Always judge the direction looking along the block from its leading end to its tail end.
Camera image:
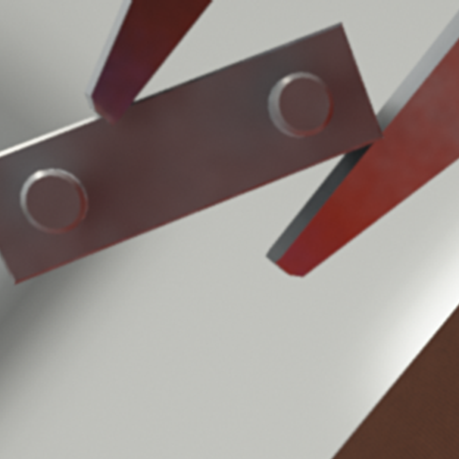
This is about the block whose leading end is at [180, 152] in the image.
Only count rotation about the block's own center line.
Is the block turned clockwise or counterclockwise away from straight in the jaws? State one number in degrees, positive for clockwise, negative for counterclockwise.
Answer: 28

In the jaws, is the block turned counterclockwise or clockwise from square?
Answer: Clockwise
